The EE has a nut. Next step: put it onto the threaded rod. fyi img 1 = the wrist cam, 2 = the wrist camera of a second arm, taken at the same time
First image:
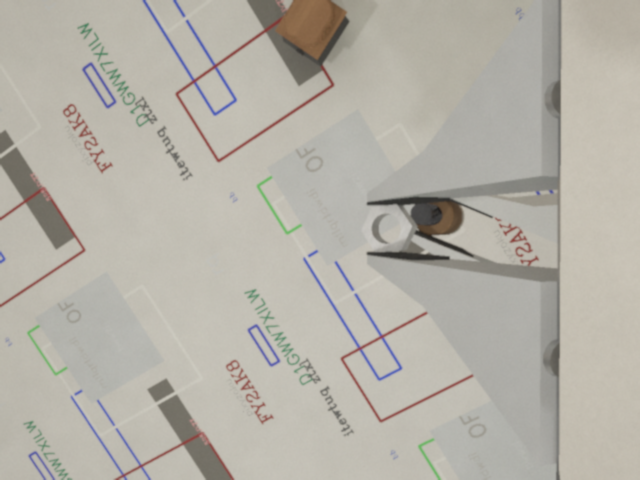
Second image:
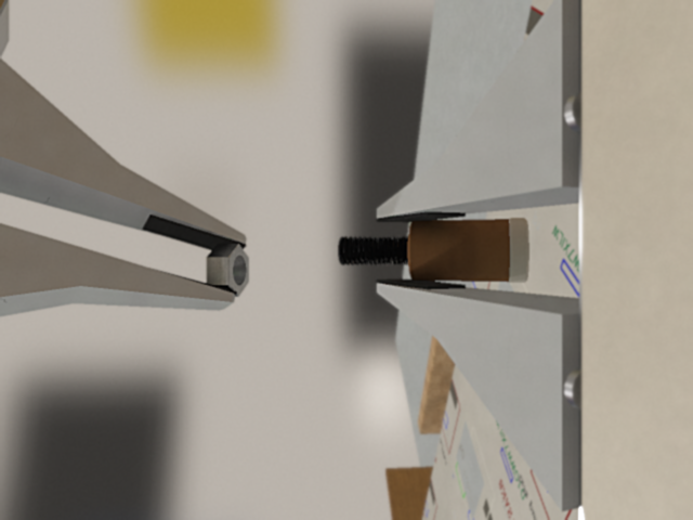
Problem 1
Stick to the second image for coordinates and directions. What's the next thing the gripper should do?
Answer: Shift the nut 5.4 mm up in the image. Then push it straight on.
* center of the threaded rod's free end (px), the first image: (421, 213)
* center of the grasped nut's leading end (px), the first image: (392, 228)
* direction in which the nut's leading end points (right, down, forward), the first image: [0.41, 0.00, 0.91]
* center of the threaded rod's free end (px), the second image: (341, 250)
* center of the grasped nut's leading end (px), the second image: (239, 270)
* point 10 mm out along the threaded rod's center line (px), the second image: (305, 250)
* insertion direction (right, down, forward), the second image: [0.97, 0.00, -0.25]
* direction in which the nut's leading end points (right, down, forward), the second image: [0.97, 0.00, -0.25]
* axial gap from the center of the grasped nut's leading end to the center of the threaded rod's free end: 29.1 mm
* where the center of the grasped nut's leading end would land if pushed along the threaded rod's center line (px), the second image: (340, 271)
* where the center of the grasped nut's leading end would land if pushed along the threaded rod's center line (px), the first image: (416, 228)
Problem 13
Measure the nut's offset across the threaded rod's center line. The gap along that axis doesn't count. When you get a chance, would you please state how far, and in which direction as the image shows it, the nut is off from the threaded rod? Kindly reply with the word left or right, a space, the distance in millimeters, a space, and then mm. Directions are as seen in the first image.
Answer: left 1.7 mm
